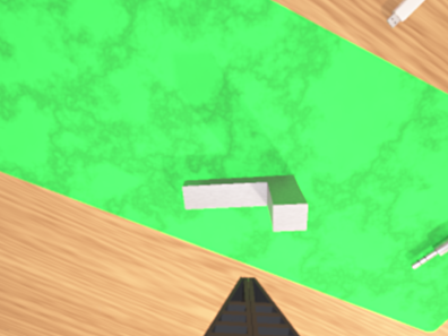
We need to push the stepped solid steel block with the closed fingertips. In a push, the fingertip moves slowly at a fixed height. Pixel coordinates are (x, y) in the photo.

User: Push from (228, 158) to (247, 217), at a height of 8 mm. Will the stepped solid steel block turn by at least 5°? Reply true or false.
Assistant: true
